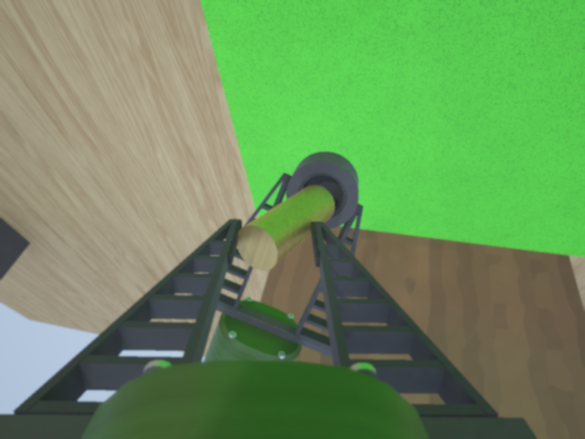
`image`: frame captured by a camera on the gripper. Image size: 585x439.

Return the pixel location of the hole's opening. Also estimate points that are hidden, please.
(321, 196)
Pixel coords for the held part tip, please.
(316, 203)
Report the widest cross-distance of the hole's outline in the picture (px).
43 px
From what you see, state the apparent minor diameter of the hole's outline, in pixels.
40 px
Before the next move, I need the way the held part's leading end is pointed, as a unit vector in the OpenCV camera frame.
[0.50, -0.37, 0.79]
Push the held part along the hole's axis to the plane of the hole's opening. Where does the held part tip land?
(318, 197)
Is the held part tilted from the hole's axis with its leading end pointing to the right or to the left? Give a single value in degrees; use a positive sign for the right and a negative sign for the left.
21
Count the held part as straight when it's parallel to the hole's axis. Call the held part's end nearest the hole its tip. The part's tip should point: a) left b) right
a
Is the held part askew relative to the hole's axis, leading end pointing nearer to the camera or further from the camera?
nearer
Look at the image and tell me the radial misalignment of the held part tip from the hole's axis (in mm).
1.9 mm
